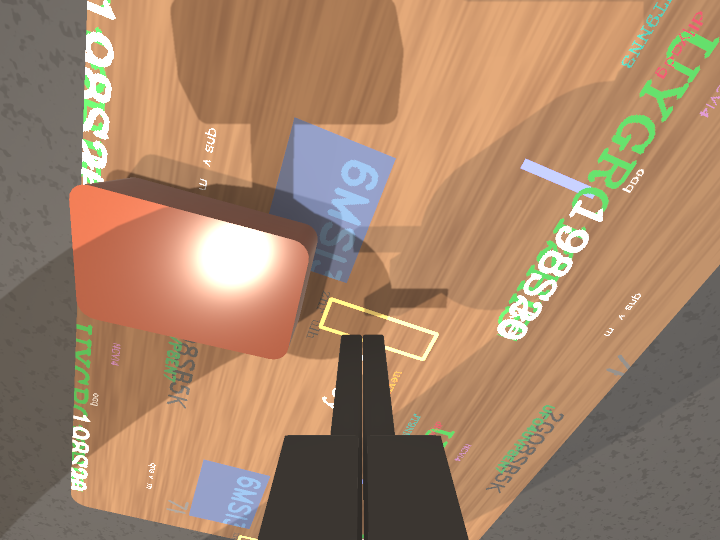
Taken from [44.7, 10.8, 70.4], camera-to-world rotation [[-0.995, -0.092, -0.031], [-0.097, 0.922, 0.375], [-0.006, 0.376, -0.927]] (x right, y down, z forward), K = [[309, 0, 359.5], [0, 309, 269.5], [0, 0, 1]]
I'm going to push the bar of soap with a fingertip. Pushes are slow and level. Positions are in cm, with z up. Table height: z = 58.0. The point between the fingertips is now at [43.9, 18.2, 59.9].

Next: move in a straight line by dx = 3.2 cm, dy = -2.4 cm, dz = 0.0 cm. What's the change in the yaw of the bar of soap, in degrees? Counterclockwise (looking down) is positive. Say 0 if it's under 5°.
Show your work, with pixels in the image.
The push goes from [362, 342] to [283, 281].
In the image, it goes mostly left.
The center of mass is at [204, 269]. Projected to the push's height, it's at [195, 277].
The push's line passes above the center of mass.
Pushing left, above the center of mass, turns it counterclockwise.
Answer: 11

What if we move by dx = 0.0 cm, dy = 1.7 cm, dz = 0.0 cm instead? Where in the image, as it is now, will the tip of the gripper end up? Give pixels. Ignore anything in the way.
[358, 375]

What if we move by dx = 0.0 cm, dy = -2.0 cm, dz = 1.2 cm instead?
[368, 315]

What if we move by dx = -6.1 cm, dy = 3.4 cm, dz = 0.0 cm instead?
[488, 416]

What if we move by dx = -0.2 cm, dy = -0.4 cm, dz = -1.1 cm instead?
[368, 319]
